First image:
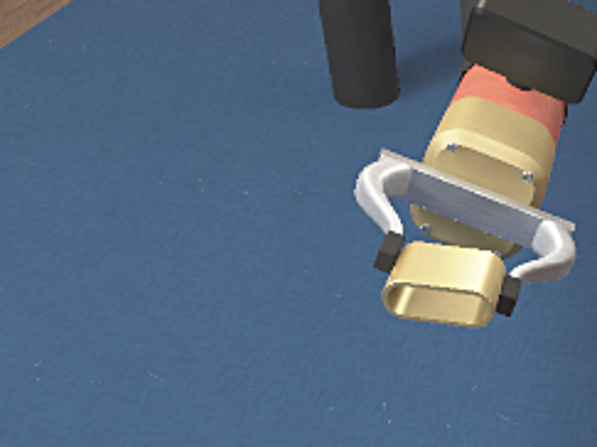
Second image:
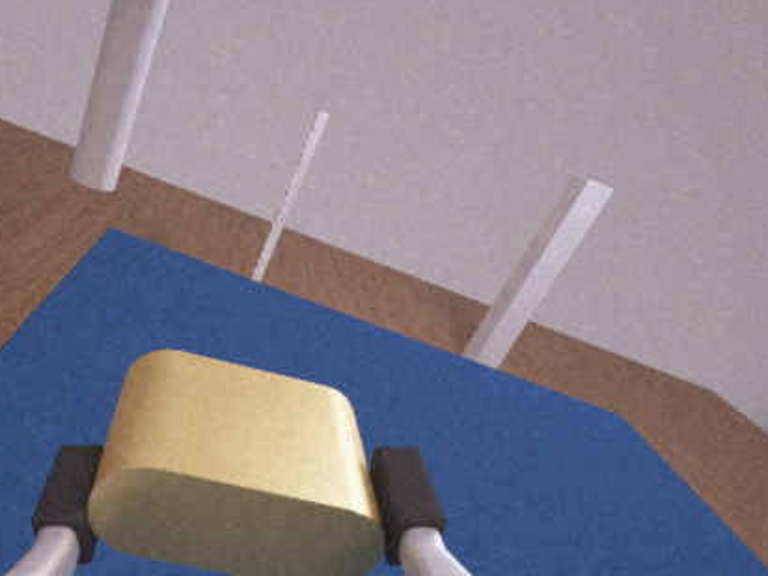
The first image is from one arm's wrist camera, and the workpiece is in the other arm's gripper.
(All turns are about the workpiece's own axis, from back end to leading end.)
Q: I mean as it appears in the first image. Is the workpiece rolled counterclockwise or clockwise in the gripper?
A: Counterclockwise
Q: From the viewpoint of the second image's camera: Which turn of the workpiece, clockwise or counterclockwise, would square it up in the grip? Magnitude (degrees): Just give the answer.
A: Counterclockwise, 16 degrees
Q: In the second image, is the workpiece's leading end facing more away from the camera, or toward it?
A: Away
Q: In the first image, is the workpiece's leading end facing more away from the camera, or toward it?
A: Toward
